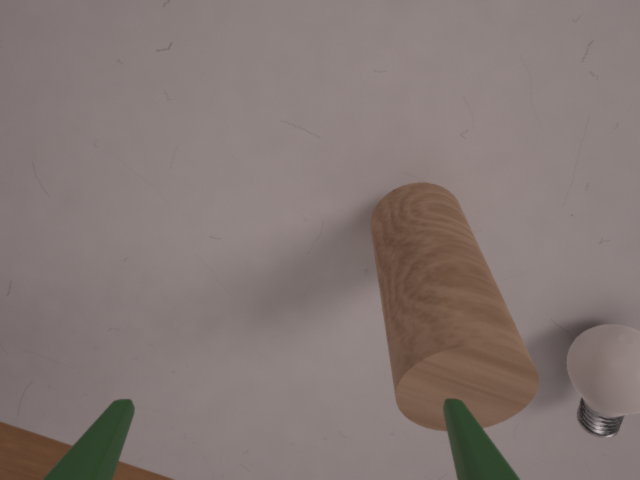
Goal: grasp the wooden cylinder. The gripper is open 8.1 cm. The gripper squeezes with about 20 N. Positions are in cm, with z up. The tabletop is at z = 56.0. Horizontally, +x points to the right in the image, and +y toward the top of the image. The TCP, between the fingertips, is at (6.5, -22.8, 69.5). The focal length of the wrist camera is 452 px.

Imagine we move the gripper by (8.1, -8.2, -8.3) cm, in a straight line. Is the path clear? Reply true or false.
false

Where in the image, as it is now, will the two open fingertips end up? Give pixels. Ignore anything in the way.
(382, 357) and (540, 356)

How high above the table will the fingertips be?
5.2 cm
